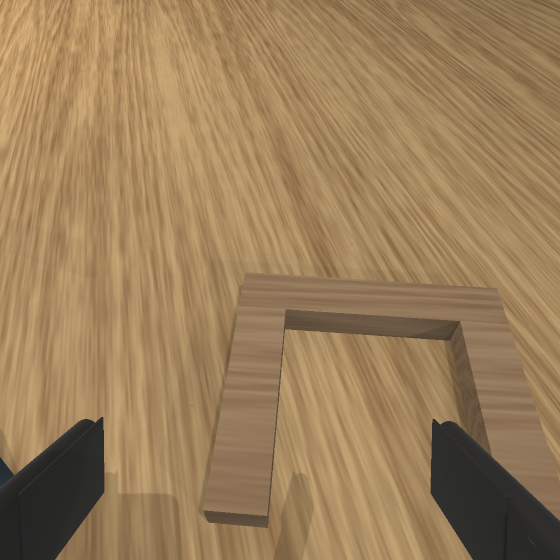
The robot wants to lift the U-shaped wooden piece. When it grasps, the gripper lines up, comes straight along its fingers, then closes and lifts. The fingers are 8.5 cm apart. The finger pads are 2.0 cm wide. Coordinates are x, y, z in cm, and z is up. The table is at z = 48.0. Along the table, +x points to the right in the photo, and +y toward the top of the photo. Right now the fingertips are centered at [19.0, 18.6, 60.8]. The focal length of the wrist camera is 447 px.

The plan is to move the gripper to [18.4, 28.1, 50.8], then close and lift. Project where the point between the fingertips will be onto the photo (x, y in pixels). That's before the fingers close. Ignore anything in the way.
[262, 353]

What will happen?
It's held firmly, and lifts cleanly.

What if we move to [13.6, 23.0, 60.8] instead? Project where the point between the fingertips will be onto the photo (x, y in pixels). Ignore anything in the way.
[103, 317]

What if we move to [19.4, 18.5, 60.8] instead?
[282, 458]
